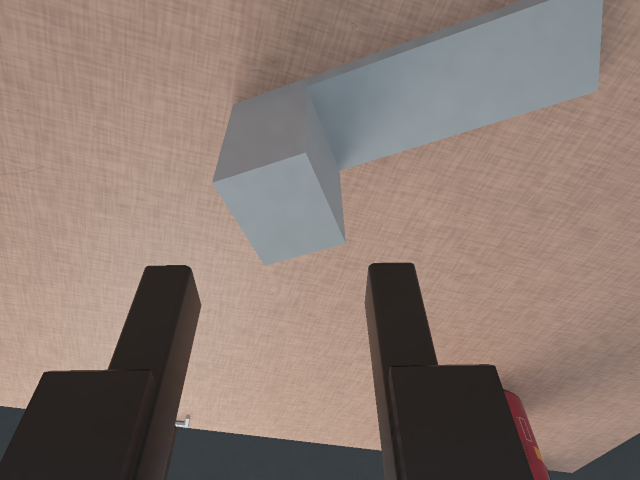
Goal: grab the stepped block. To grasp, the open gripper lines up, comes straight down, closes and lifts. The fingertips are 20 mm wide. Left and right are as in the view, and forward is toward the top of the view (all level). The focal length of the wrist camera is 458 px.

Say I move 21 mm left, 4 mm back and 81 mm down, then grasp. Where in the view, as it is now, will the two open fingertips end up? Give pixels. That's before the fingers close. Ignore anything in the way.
[184, 155] and [301, 154]

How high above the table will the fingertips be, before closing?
22 mm

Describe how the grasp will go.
A finger hits the stepped block on the way in.

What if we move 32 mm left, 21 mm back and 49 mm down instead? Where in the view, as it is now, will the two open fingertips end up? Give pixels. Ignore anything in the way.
[151, 233] and [276, 232]

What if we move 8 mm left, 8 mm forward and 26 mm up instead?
[142, 342] and [346, 339]

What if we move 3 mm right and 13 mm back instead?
[213, 312] and [372, 310]

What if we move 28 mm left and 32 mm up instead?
[63, 380] and [267, 377]
